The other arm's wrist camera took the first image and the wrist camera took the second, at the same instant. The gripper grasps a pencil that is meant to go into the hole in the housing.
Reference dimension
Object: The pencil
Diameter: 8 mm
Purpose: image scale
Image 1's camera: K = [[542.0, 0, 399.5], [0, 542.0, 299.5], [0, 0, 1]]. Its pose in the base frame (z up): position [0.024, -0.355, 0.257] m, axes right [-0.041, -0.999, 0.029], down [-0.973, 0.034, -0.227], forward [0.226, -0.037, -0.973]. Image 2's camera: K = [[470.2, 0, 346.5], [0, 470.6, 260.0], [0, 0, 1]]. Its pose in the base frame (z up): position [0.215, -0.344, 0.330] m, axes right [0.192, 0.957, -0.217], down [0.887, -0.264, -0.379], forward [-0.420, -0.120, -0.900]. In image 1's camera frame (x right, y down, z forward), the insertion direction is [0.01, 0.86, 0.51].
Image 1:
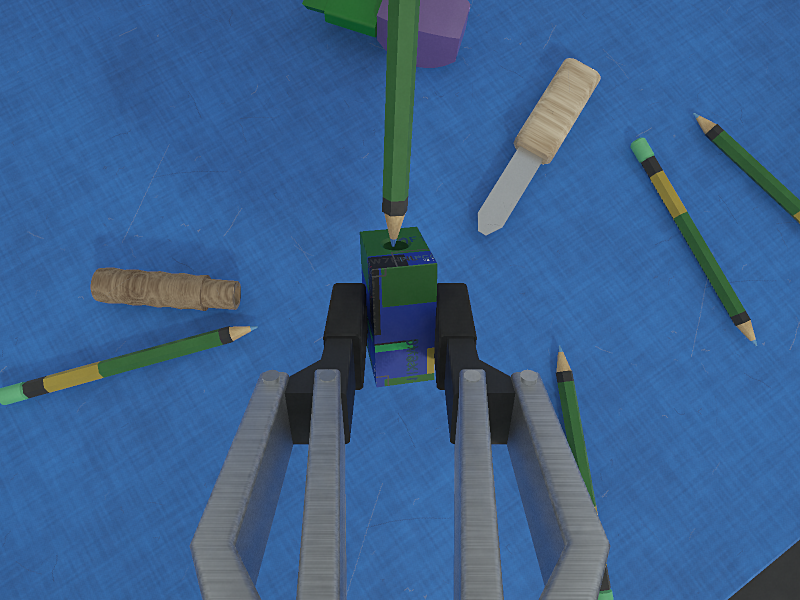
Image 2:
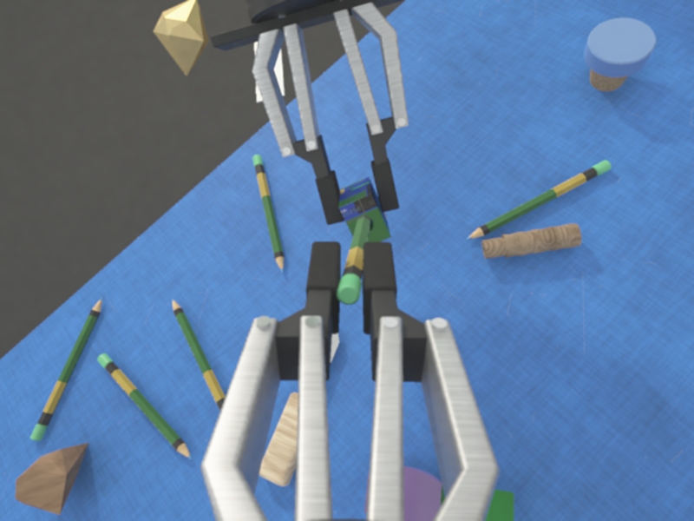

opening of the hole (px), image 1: [395, 243]
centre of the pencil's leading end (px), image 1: [393, 246]
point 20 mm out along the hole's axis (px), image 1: [394, 185]
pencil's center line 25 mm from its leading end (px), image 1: [396, 171]
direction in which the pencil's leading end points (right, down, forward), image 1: [-0.05, 0.82, 0.58]
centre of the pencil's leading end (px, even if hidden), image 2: [365, 216]
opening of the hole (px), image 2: [366, 225]
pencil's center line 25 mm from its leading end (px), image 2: [362, 227]
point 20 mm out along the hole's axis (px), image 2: [367, 237]
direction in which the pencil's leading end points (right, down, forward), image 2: [0.09, -0.32, 0.94]
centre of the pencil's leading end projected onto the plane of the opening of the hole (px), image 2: [365, 215]
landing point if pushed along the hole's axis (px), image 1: [393, 251]
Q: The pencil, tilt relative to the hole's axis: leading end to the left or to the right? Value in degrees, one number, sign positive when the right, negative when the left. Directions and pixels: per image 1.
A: -3
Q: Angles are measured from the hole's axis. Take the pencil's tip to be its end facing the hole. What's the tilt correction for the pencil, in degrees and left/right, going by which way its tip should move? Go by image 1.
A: 3° right
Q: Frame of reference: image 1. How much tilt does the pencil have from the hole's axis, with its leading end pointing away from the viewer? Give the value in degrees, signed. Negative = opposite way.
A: 4
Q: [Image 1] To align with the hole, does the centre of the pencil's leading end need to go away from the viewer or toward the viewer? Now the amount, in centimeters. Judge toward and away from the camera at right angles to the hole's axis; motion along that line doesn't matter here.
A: 0.62 cm away
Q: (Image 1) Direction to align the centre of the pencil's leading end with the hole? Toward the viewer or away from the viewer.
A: away
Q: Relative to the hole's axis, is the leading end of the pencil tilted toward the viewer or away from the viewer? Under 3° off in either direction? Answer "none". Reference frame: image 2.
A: away
